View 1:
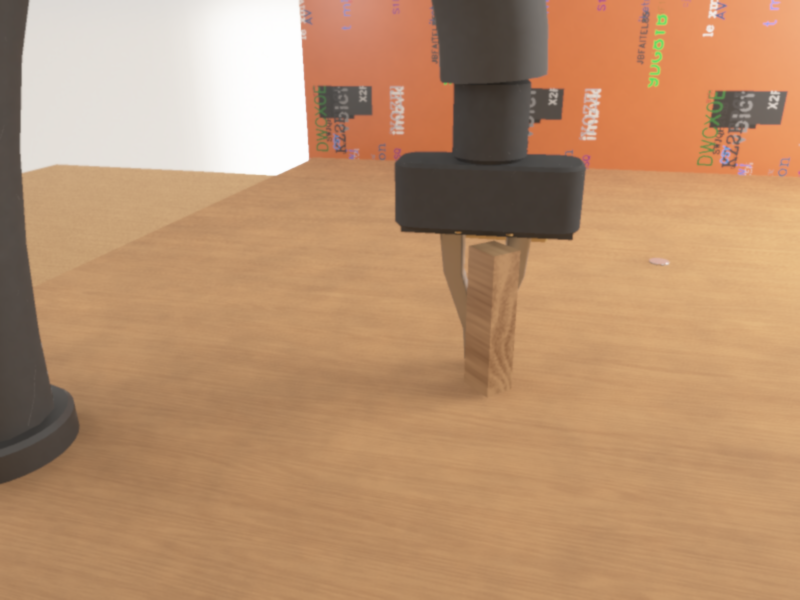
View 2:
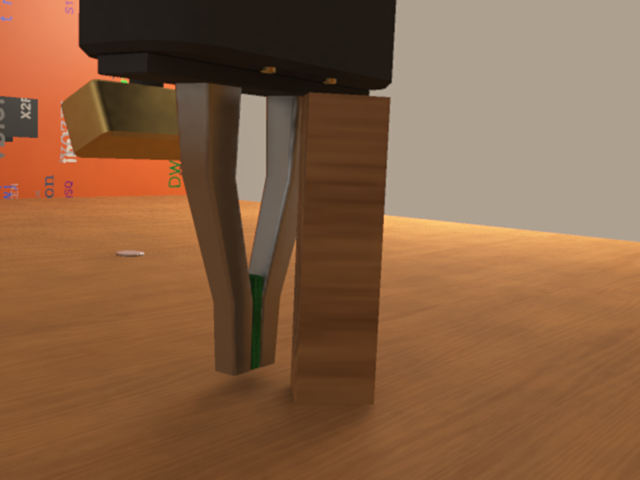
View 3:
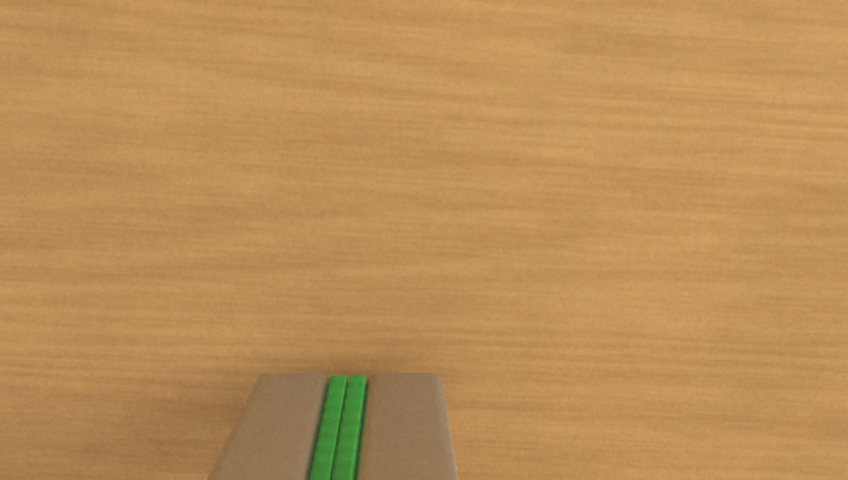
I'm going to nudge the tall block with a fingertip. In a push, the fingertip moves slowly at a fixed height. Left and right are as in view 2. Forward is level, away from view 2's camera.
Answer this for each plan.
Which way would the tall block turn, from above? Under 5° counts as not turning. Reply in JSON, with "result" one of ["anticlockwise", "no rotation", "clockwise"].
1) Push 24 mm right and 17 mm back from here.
{"result": "anticlockwise"}
